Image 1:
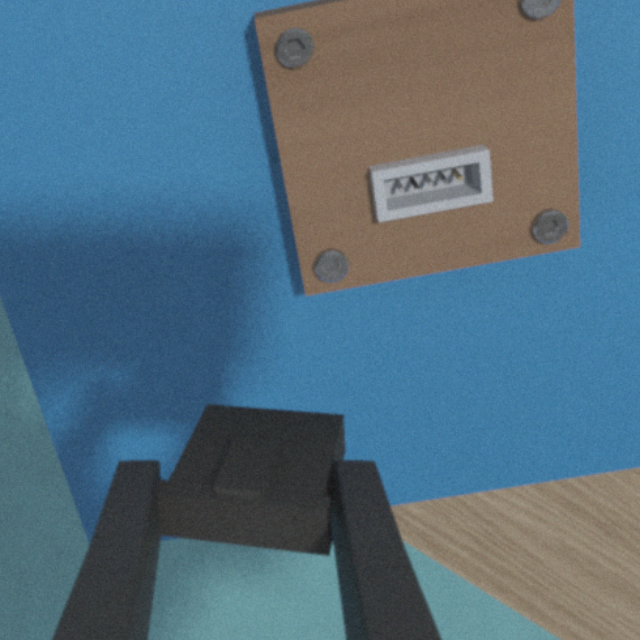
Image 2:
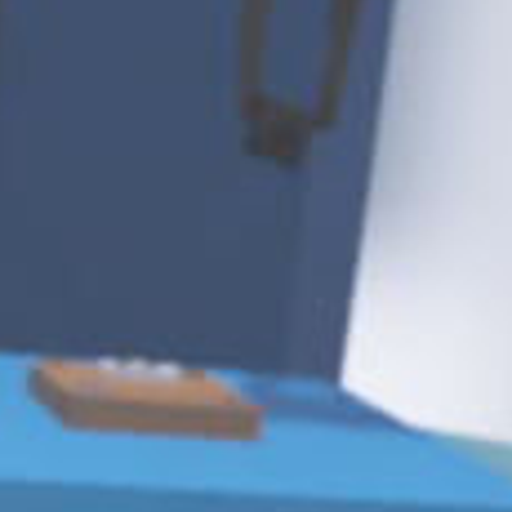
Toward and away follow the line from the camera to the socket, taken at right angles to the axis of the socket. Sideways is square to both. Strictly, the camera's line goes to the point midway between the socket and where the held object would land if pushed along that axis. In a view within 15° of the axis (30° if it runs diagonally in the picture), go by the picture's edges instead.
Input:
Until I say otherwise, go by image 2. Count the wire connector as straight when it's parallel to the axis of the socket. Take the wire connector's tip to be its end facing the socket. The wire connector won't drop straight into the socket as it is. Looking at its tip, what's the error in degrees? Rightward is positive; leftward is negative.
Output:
-14°
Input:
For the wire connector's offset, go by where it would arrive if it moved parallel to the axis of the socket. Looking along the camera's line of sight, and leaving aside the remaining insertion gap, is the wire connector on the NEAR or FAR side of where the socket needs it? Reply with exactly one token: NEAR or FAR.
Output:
FAR
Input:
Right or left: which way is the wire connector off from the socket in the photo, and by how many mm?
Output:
Right, 26.9 mm
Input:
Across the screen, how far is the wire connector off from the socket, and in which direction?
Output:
26.9 mm to the right
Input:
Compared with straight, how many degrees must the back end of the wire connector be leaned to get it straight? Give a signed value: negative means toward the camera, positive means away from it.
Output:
-5°
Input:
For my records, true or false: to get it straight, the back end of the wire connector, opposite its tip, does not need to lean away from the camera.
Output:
True
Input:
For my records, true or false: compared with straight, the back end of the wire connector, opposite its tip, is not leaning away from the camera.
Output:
False
